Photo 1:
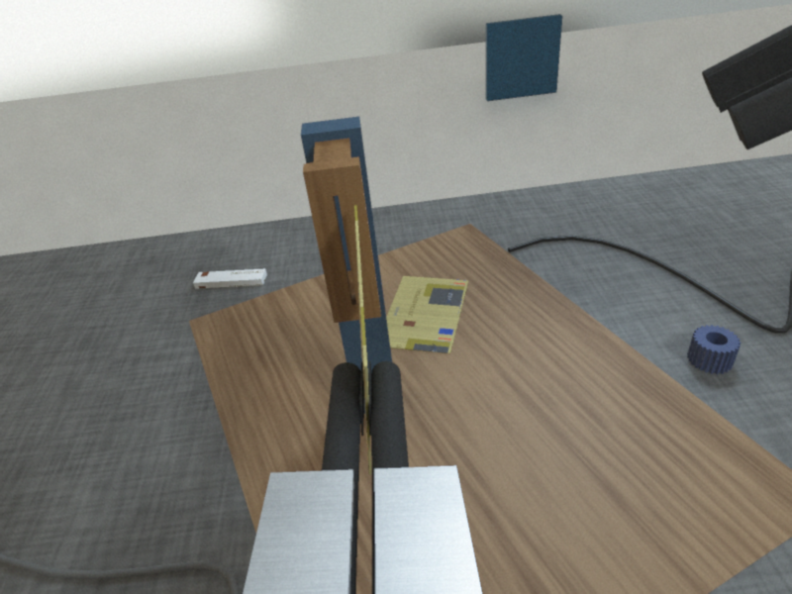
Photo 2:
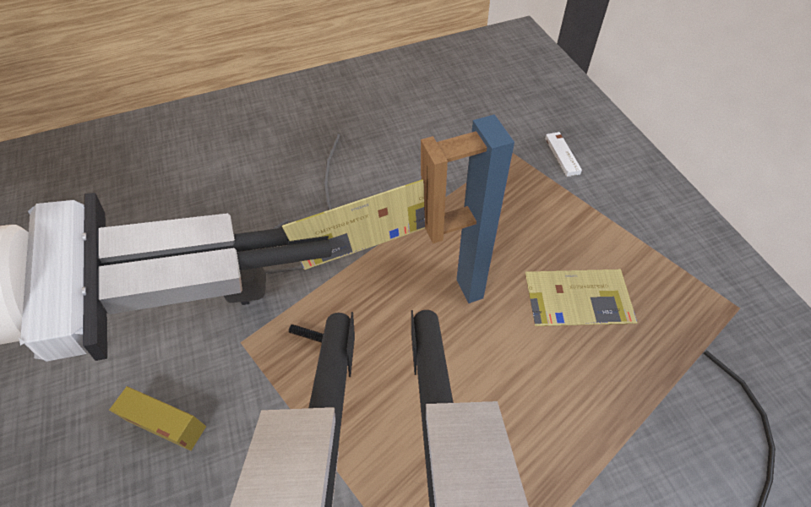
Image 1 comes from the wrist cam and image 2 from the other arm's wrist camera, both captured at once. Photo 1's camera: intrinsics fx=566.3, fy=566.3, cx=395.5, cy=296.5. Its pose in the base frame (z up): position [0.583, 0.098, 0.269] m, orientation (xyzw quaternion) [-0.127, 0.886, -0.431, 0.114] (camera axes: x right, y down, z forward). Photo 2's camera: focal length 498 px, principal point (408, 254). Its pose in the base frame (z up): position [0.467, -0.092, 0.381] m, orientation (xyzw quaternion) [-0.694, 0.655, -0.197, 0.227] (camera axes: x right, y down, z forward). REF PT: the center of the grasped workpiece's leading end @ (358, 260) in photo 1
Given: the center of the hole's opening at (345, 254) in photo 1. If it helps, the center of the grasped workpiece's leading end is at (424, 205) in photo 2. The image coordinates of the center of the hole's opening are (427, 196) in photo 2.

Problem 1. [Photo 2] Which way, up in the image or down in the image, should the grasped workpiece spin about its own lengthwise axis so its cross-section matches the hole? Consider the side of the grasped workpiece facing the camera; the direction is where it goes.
Up
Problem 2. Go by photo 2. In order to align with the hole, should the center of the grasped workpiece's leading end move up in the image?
Yes
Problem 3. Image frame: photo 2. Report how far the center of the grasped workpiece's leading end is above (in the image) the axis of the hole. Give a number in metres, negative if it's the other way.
-0.005
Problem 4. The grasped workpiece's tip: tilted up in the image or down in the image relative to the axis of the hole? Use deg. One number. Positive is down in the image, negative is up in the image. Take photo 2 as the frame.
-2
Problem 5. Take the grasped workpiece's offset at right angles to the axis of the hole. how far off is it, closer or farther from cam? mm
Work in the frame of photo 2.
closer, 2 mm
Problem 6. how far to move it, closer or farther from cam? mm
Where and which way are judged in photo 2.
farther, 2 mm
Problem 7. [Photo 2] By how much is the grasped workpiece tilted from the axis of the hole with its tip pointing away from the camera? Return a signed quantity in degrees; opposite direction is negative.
-3
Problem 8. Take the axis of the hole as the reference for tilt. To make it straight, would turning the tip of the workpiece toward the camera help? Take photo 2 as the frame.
No
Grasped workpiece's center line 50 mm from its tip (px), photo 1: (363, 343)
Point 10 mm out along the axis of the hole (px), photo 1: (345, 266)
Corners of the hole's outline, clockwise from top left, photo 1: (332, 196), (338, 195), (356, 304), (351, 304)
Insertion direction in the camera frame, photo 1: [-0.09, -0.60, 0.80]
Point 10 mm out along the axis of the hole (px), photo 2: (412, 201)
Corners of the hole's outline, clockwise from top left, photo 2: (426, 164), (428, 167), (427, 224), (426, 222)
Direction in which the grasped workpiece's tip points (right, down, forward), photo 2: [0.94, -0.33, 0.13]
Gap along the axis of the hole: 0.004 m
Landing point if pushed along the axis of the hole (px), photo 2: (429, 203)
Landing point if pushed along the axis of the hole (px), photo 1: (357, 255)
